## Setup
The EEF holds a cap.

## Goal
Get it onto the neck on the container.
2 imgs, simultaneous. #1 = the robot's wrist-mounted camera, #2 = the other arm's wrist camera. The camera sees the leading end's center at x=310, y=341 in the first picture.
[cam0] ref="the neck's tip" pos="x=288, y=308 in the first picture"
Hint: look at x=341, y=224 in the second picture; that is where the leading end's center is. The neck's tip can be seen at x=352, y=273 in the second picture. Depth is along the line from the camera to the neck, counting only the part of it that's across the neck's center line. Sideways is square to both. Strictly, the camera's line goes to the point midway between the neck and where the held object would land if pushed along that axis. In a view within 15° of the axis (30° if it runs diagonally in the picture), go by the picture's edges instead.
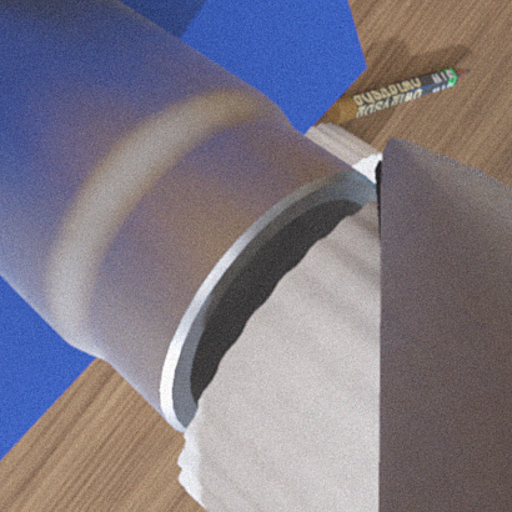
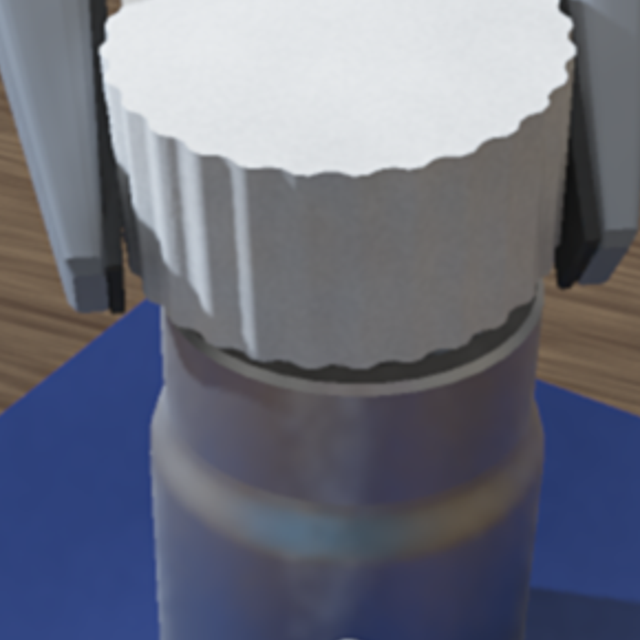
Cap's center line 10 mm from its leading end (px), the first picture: x=369, y=389
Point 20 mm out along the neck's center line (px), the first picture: x=402, y=399
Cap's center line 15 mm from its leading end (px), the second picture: x=339, y=107
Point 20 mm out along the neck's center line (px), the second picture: x=357, y=110
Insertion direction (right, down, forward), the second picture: [-0.03, 0.79, 0.61]
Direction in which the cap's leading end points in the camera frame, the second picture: [0.01, 0.74, 0.68]
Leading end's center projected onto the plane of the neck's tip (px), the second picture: x=340, y=268
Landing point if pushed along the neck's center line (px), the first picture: x=280, y=317
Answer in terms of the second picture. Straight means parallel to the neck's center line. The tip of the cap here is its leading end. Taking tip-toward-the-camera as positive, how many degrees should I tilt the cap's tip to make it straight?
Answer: 5 degrees
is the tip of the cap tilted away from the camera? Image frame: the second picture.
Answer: yes
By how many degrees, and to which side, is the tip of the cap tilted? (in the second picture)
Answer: 2° to the right
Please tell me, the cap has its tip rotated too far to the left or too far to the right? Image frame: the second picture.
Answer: Too far to the right.
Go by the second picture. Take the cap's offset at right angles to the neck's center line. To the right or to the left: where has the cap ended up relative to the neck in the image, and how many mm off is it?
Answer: To the left, 1 mm
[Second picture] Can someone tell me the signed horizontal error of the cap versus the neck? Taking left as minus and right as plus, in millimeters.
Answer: -1 mm
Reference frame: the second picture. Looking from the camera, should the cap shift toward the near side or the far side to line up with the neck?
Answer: Near side
